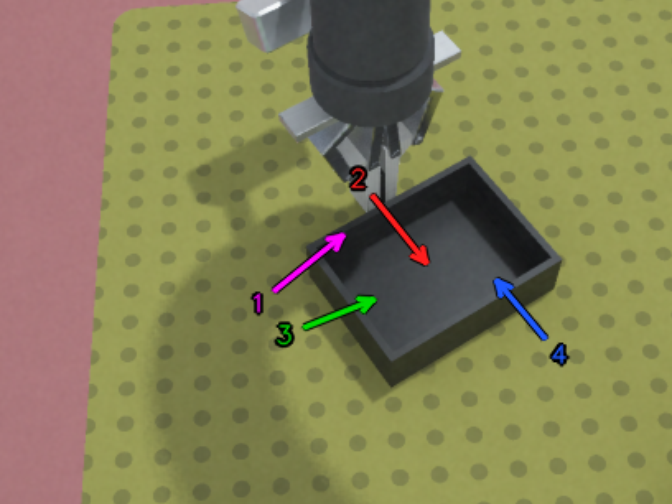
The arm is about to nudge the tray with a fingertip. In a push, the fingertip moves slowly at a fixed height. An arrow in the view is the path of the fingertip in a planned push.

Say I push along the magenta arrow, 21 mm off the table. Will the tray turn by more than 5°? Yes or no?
Yes
